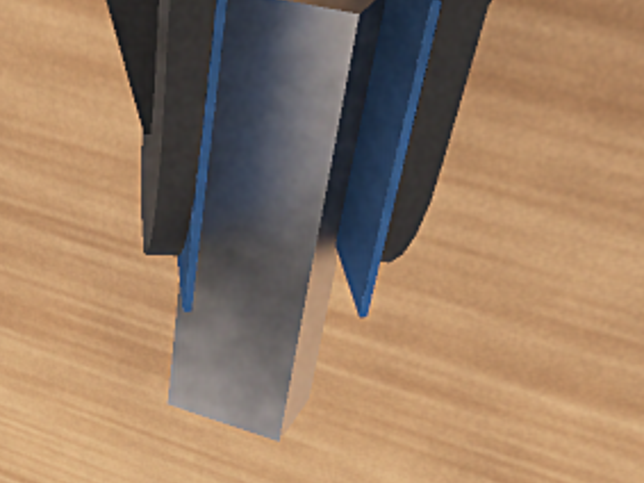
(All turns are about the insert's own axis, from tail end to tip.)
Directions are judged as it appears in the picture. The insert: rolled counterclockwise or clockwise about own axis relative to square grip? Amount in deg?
28° clockwise

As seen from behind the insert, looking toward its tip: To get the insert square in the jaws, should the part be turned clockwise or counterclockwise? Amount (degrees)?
28° counterclockwise

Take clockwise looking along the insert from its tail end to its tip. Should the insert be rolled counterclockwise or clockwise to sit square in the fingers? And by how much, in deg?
28° counterclockwise

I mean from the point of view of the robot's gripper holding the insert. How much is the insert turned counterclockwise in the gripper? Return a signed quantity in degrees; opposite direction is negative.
-28
